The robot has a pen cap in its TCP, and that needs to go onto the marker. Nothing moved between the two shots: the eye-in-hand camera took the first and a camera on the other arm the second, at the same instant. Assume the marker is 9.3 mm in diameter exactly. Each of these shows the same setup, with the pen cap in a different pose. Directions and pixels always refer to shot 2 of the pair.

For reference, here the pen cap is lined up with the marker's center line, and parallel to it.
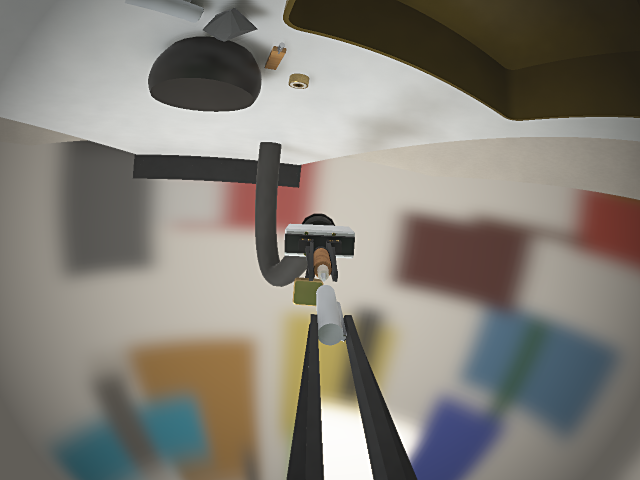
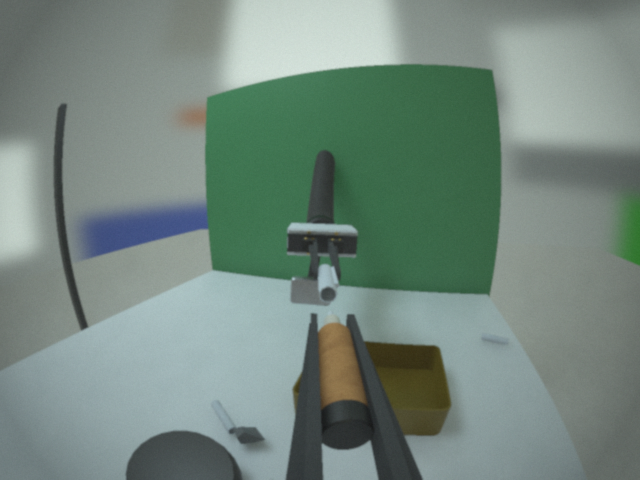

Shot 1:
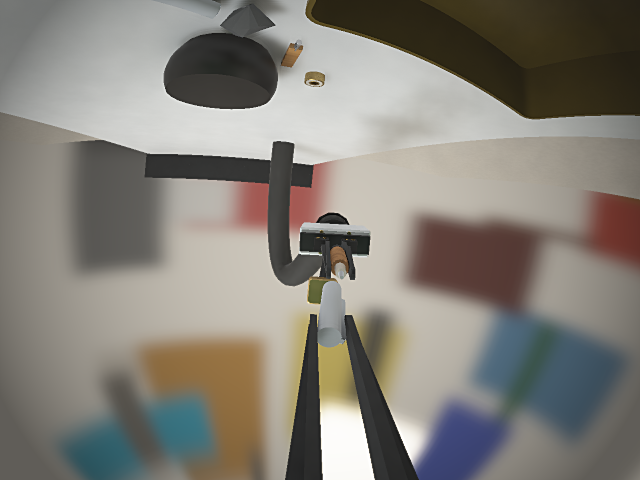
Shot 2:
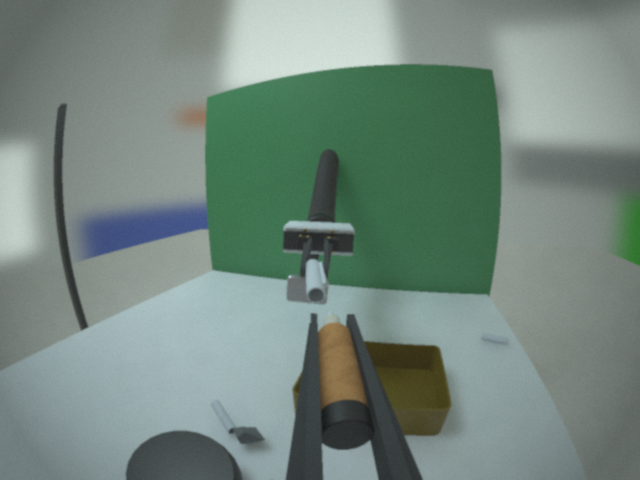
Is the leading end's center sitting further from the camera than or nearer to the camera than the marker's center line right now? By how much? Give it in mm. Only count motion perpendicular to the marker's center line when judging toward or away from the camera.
0.6 mm nearer
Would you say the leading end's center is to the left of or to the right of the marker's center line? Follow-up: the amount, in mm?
7.8 mm left
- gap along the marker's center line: 25.3 mm
